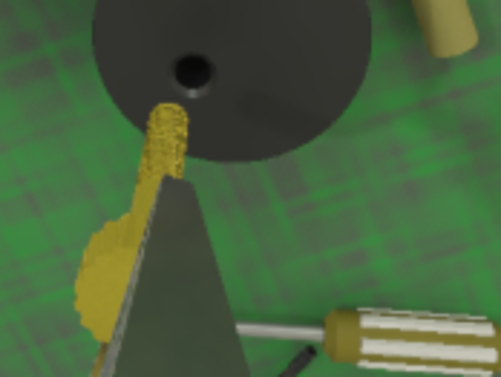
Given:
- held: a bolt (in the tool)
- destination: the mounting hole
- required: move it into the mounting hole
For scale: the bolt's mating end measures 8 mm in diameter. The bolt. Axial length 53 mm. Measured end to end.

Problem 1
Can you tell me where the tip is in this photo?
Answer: (168, 119)
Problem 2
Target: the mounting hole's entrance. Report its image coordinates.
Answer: (192, 75)
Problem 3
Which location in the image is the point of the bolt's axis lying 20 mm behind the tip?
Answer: (160, 174)
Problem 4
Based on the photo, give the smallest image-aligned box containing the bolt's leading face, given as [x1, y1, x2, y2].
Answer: [150, 102, 187, 136]
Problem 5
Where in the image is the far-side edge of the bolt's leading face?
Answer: (166, 136)
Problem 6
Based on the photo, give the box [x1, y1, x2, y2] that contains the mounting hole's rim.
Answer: [173, 58, 211, 92]
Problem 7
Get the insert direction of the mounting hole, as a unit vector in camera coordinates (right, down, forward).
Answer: [0.03, -0.34, 0.94]
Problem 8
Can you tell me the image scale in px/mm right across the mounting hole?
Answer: 4.5
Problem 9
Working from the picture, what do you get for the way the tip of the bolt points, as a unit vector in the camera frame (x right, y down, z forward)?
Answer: [0.03, -0.34, 0.94]
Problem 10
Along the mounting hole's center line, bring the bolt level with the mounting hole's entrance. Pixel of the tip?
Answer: (176, 73)
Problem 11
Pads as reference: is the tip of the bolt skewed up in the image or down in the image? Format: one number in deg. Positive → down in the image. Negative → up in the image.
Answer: 0
